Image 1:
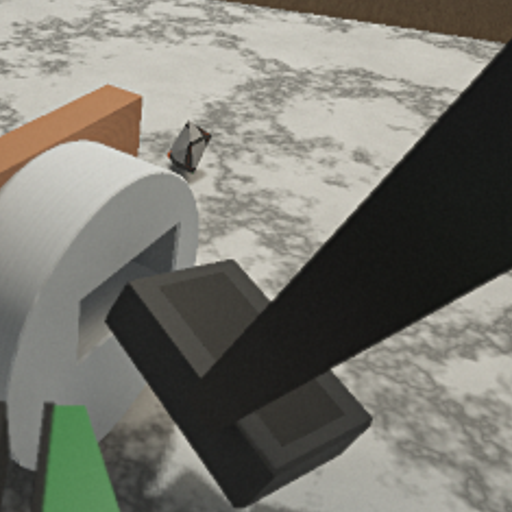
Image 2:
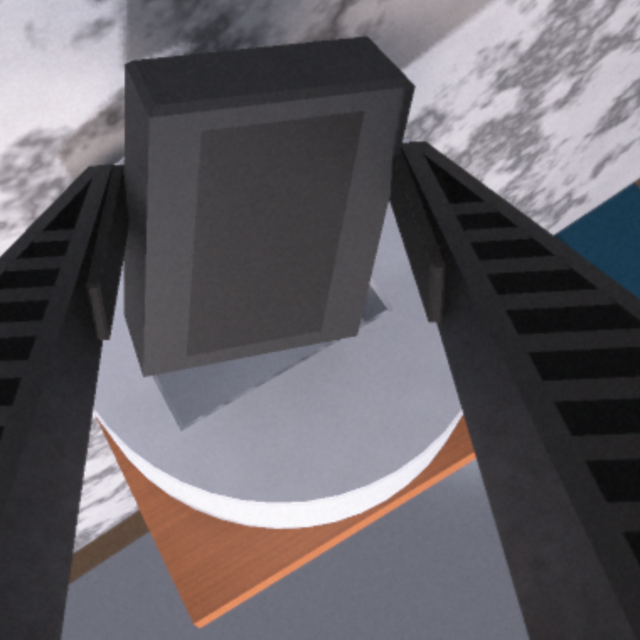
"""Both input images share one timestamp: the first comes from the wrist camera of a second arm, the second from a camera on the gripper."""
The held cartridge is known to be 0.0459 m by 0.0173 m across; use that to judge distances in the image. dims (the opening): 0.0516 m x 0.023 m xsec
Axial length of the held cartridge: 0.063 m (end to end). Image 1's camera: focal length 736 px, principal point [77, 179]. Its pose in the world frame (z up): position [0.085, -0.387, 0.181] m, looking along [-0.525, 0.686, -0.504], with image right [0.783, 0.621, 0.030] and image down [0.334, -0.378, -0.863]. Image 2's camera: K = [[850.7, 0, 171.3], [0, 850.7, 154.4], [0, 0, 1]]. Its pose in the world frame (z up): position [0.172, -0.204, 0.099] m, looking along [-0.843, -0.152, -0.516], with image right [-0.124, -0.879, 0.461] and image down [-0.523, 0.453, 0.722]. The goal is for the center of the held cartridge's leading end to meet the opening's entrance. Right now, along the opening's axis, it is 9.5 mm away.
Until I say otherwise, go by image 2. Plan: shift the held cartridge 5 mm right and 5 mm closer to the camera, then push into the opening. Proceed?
No. That move goes the wrong way. Tilt the held cartridge's rear end 10° left and 22° closer to the camera, pivoting on its leading end. Roll it 11° counterclockwise, as seen from its rear end. Shift the held cartridge 5 mm right and 5 mm farther from the camera. Then guide it straight in.
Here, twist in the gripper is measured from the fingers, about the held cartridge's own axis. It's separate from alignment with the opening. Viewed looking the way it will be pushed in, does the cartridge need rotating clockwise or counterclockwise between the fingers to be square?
clockwise
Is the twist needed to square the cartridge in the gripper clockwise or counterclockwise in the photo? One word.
clockwise
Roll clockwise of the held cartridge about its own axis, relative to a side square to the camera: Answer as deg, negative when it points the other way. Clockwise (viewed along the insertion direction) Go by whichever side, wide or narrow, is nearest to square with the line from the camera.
-24
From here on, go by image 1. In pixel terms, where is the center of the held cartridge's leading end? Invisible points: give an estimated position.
[169, 285]
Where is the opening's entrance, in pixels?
[131, 289]
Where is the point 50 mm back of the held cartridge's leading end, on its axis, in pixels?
[277, 423]
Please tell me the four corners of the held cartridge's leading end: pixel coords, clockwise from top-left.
[127, 280], [226, 259], [205, 290], [107, 314]
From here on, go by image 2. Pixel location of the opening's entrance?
[260, 321]
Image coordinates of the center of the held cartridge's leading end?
[239, 329]
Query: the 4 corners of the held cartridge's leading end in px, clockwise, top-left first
[131, 322], [320, 288], [348, 336], [147, 375]
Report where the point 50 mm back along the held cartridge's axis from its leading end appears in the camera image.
[262, 132]
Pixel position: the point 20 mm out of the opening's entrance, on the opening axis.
[256, 285]
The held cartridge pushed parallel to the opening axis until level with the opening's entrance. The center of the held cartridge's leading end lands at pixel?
[241, 344]
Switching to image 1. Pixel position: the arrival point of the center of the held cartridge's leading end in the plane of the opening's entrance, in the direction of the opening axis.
[143, 273]
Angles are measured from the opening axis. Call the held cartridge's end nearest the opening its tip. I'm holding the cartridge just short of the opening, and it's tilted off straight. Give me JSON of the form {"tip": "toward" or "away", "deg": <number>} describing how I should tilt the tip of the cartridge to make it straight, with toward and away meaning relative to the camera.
{"tip": "toward", "deg": 3}
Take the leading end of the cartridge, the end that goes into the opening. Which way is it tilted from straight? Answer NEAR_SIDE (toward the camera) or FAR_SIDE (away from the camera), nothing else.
FAR_SIDE
